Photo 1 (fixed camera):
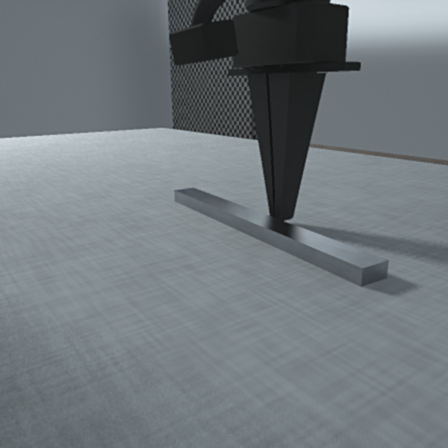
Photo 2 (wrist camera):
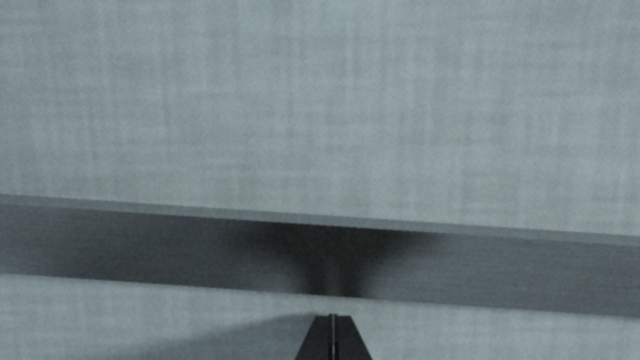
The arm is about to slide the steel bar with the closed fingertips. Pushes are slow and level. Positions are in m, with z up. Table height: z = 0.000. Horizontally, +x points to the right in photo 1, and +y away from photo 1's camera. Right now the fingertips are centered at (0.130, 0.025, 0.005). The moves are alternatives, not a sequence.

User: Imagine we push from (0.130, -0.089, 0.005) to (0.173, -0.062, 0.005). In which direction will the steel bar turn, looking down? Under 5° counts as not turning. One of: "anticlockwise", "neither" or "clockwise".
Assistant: anticlockwise

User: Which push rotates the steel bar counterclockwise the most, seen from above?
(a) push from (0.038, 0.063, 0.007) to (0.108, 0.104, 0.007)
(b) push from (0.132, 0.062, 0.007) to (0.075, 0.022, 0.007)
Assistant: (b)

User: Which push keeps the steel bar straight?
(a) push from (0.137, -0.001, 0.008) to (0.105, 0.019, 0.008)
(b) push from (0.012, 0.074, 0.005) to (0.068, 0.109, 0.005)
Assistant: (a)
